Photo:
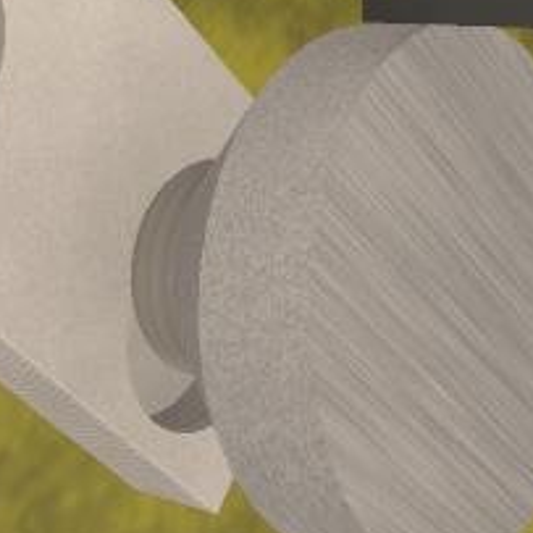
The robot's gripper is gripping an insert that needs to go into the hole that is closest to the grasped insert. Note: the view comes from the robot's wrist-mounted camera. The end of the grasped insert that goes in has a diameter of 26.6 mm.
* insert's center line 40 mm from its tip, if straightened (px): [467, 304]

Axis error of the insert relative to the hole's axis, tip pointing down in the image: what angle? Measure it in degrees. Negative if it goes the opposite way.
+3

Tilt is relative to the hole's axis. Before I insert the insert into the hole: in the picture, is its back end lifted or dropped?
Lifted
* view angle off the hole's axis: 47°
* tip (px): [204, 264]
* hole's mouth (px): [203, 326]
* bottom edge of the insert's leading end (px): [187, 368]
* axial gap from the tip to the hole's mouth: 5.5 mm

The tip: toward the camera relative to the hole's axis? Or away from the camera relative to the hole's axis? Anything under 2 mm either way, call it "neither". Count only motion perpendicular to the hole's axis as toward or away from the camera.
toward

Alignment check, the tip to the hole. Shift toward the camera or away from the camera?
away

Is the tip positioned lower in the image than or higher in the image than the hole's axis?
higher
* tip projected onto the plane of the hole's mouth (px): [173, 259]
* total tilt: 3°
